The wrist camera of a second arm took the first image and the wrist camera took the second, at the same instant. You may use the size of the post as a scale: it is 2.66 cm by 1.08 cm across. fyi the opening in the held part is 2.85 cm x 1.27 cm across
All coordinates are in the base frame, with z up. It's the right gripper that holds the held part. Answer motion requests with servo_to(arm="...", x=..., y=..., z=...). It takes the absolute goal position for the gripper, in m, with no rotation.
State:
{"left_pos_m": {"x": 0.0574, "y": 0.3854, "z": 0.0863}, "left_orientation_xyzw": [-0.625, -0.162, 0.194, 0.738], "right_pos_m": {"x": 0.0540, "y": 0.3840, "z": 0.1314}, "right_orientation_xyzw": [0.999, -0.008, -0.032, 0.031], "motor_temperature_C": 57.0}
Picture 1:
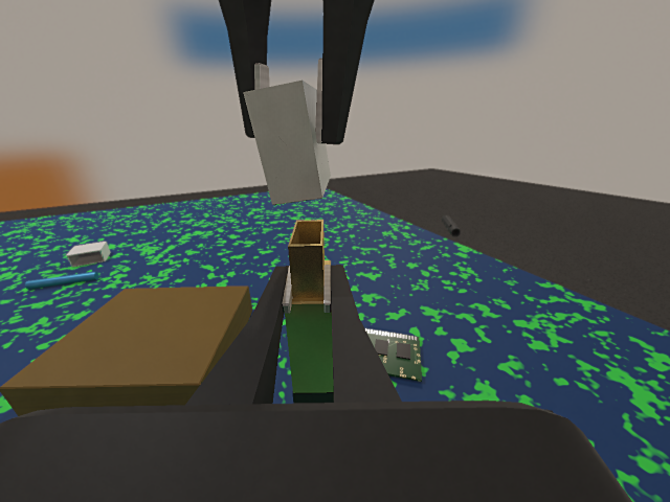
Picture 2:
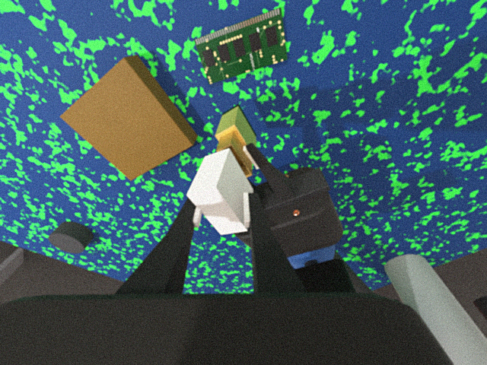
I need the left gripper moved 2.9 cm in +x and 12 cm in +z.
servo_to(arm="left", x=0.0864, y=0.3854, z=0.2063)
